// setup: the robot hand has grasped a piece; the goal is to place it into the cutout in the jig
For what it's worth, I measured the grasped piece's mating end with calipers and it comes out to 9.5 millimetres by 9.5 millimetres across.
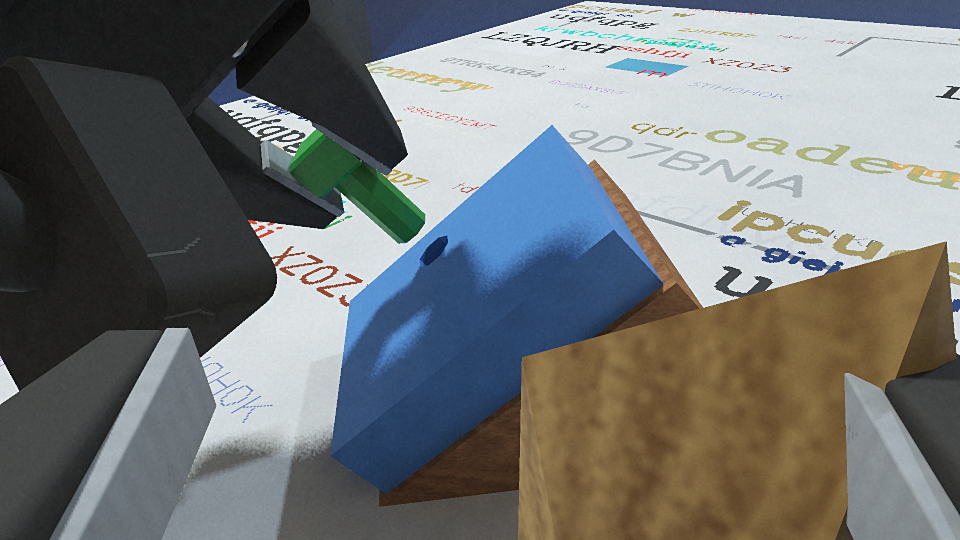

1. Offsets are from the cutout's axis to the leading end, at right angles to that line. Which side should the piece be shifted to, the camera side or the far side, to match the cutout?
The far side, 1.6 mm.

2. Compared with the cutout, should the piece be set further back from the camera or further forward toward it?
Further back

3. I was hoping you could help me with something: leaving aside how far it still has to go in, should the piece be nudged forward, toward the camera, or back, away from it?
back
